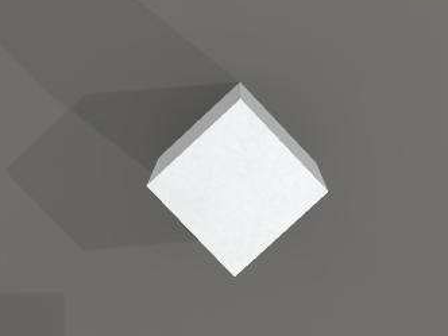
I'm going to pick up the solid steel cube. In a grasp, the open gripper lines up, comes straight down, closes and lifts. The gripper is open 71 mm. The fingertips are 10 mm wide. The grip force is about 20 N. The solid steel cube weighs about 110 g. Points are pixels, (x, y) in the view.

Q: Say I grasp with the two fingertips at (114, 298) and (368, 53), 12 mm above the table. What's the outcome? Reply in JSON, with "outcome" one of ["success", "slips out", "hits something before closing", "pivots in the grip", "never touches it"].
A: {"outcome": "success"}
